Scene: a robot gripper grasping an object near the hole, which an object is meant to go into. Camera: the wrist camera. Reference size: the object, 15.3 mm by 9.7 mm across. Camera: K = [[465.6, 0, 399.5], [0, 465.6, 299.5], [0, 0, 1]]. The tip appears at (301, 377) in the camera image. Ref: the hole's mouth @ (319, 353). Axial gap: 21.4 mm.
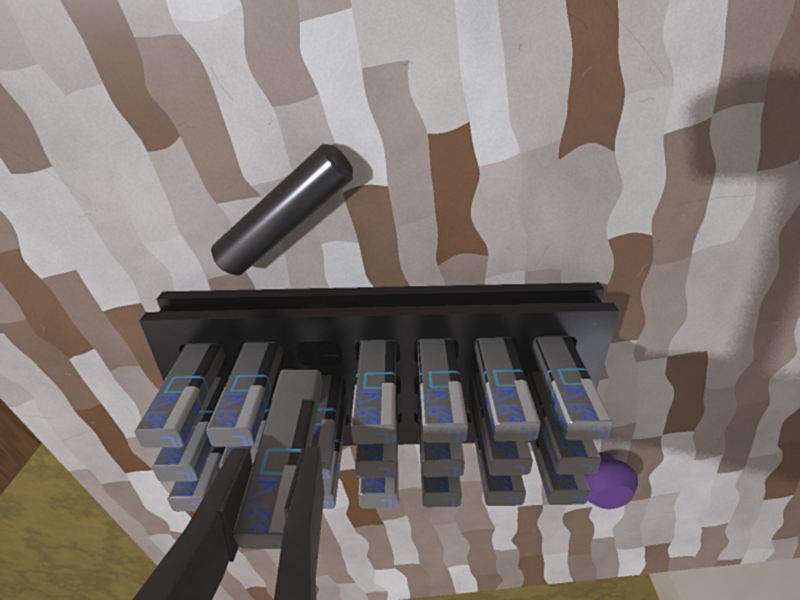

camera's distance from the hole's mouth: 20.2 cm
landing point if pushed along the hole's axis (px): (310, 342)
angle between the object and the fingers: 16.9 degrees
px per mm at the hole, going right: 2.4
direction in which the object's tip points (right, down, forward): [0.02, -0.63, 0.78]
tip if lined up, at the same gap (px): (311, 389)
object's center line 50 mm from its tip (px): (270, 506)
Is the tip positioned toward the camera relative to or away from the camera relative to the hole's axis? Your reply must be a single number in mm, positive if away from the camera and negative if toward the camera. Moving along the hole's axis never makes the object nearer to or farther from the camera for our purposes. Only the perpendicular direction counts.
-4.9
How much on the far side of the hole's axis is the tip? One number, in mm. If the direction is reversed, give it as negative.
-4.9
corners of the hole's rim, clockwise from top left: (295, 341), (340, 340), (343, 365), (299, 365)
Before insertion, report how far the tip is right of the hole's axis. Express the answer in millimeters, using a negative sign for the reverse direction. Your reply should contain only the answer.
-4.6
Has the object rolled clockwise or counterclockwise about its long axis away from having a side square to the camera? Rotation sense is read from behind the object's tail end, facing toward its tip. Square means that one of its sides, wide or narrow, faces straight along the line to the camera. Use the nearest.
counterclockwise
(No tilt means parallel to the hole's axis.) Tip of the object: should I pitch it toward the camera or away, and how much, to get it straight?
Away, 5.8°
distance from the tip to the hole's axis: 6.8 mm
